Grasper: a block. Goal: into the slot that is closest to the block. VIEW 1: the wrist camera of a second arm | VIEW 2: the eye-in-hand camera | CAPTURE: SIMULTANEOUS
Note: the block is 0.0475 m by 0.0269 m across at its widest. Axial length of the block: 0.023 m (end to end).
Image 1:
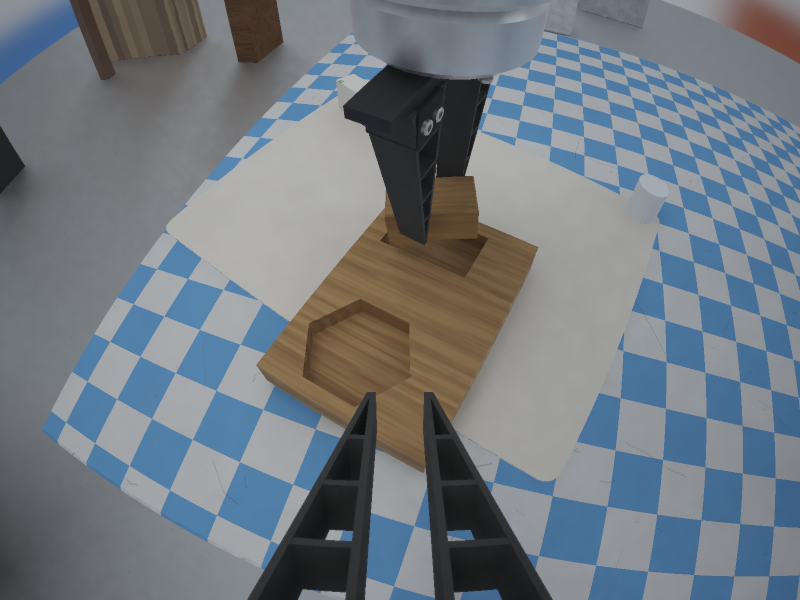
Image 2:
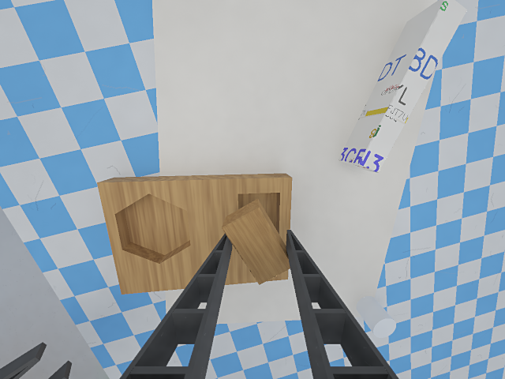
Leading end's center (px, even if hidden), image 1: (432, 222)
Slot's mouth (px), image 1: (434, 239)
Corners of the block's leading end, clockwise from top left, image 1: (392, 208), (471, 204), (475, 238), (391, 242)
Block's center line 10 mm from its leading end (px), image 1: (431, 210)
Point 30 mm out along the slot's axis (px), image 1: (437, 202)
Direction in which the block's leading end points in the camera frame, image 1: [0.10, 0.51, 0.85]
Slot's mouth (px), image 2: (259, 224)
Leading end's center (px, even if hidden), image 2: (258, 233)
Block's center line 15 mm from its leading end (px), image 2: (258, 242)
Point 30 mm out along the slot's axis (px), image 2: (264, 243)
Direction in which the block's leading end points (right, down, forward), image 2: [-0.03, -0.19, 0.98]
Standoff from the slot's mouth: 17 mm
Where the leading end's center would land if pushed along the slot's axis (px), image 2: (255, 223)
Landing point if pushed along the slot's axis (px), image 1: (431, 242)
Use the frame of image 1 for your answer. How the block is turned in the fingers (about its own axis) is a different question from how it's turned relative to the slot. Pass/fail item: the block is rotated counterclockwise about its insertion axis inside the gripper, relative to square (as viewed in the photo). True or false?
True
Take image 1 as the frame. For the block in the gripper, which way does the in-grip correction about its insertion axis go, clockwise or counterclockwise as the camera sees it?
clockwise
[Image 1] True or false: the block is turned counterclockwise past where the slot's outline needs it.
True
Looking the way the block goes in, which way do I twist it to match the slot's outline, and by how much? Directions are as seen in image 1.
Clockwise, 29.4°
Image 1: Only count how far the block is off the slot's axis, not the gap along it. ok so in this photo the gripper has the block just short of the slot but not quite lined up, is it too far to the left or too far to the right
too far to the left
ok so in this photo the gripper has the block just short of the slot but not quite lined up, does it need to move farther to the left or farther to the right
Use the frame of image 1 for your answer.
farther to the right
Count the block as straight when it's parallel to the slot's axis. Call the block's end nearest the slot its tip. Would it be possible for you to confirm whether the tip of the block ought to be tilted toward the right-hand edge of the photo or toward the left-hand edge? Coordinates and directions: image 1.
It ought to be tilted toward the left-hand edge.
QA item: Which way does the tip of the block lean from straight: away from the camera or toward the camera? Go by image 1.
The tip leans 3.3° away from the camera.
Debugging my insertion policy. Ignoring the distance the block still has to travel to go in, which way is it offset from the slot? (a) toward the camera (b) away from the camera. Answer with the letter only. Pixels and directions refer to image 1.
a
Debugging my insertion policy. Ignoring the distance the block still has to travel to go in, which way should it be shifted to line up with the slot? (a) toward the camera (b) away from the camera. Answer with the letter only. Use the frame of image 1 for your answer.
b
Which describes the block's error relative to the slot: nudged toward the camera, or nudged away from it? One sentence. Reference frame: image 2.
It's nudged toward the camera.
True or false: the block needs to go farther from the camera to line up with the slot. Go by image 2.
True
